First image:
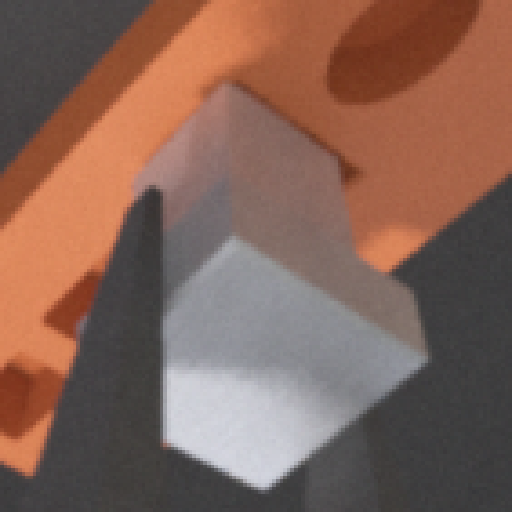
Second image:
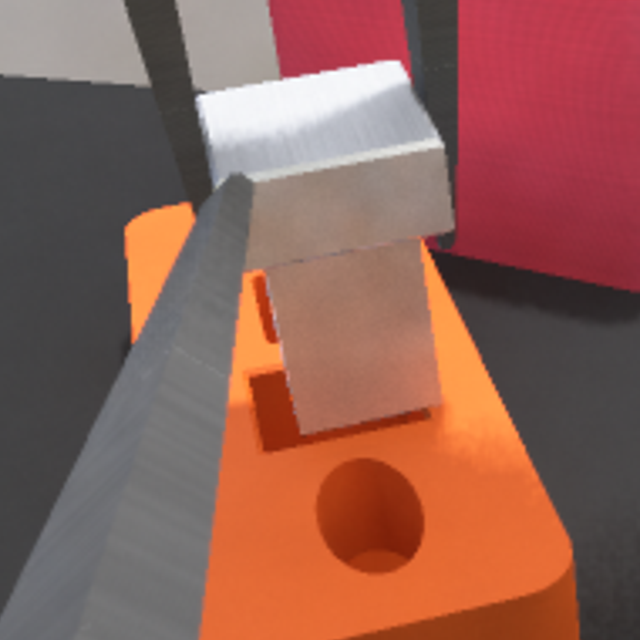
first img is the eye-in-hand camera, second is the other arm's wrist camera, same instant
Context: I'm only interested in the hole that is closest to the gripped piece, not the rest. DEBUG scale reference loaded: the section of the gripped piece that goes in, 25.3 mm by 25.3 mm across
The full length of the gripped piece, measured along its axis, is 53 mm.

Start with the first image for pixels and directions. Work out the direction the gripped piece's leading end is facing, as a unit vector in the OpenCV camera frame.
[-0.08, -0.64, 0.77]
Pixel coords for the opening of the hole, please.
(247, 180)
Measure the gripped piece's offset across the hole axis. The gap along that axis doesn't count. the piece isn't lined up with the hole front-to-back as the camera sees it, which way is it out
forward, toward the camera
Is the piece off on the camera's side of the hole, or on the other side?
the camera's side
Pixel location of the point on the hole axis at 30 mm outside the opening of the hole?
(246, 295)
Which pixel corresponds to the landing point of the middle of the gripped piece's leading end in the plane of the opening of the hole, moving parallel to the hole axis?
(235, 157)
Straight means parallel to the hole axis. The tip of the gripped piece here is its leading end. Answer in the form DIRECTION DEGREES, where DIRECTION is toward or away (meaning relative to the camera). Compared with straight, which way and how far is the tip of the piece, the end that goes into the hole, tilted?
away 2
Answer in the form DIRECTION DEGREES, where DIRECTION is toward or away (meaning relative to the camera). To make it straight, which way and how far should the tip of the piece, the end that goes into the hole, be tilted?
toward 2
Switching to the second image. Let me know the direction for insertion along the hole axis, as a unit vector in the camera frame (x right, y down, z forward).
[0.07, 0.86, 0.51]
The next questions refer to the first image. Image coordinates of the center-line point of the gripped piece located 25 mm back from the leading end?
(241, 254)
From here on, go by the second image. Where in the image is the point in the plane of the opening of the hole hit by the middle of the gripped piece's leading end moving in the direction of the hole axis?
(362, 394)
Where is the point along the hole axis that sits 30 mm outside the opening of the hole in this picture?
(308, 246)
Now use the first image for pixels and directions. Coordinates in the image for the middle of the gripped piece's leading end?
(234, 165)
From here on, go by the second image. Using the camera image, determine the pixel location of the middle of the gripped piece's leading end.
(361, 384)
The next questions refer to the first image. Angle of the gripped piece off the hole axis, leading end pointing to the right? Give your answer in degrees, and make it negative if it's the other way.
-3
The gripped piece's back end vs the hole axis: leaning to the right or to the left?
Right
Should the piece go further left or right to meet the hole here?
right
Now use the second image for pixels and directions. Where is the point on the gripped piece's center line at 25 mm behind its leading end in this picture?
(339, 265)
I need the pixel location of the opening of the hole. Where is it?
(333, 393)
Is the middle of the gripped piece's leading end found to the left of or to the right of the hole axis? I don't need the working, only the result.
Right
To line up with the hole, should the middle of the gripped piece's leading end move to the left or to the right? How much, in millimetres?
5.2 mm left
